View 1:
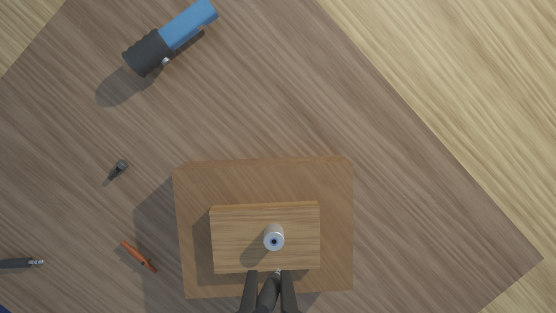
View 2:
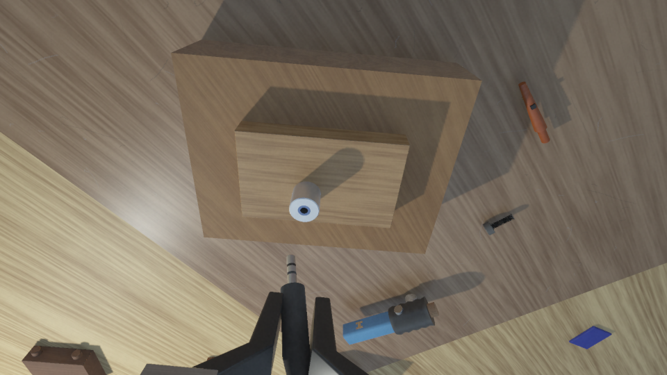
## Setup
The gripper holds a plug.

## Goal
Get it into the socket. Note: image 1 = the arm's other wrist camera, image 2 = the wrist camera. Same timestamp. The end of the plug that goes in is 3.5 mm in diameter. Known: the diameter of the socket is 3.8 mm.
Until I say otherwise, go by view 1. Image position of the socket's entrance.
[273, 241]

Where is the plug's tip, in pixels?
[278, 271]

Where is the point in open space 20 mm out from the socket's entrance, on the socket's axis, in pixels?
[274, 256]

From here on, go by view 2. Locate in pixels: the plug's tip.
[290, 256]

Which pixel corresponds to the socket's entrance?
[304, 210]

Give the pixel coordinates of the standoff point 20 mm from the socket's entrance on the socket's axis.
[299, 238]

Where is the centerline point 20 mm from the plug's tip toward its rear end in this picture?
[293, 304]

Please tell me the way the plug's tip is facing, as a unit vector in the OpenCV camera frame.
[-0.14, -0.70, 0.70]

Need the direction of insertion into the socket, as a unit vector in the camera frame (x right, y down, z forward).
[0.02, -0.54, 0.84]

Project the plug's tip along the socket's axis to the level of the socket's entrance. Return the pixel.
[299, 207]

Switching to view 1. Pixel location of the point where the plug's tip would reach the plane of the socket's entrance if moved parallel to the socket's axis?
[277, 244]

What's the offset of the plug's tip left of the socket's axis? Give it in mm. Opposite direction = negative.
-2.3

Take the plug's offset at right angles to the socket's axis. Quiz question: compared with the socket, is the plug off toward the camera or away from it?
Away from it

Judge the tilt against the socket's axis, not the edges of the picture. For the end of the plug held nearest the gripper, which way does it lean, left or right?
left

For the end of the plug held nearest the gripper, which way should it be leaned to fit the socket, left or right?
right

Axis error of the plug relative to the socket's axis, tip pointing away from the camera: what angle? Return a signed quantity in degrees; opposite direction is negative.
11.8

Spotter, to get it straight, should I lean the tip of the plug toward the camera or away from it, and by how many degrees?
Toward the camera, 11.8°

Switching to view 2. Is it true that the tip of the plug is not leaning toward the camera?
No
